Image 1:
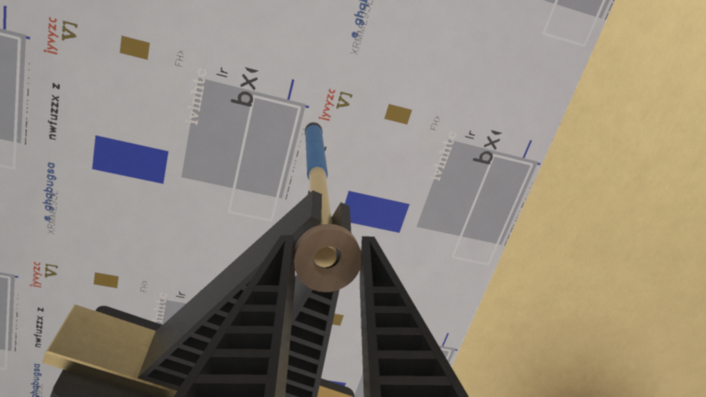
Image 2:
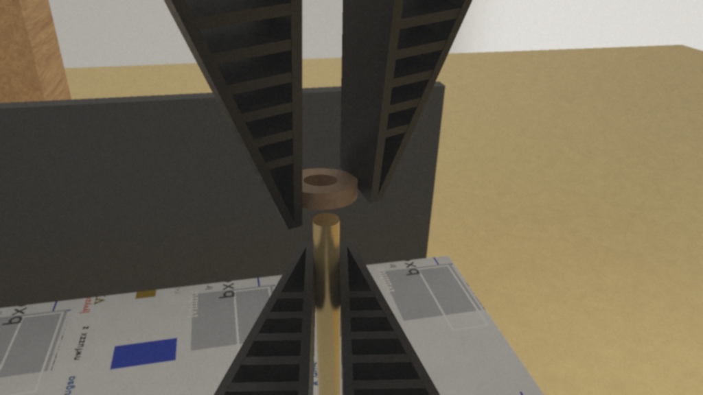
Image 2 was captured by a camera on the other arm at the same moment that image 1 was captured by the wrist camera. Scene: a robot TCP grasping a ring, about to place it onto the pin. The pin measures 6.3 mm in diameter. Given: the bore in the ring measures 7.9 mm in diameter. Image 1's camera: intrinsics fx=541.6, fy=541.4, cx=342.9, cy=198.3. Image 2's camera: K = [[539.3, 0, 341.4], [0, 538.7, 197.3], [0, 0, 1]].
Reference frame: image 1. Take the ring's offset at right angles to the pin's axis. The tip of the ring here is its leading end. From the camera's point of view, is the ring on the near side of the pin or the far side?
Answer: The near side.
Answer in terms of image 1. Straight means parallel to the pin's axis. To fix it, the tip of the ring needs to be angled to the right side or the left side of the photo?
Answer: It needs to be angled to the right side.
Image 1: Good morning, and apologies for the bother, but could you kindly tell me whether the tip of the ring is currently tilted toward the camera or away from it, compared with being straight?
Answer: Away
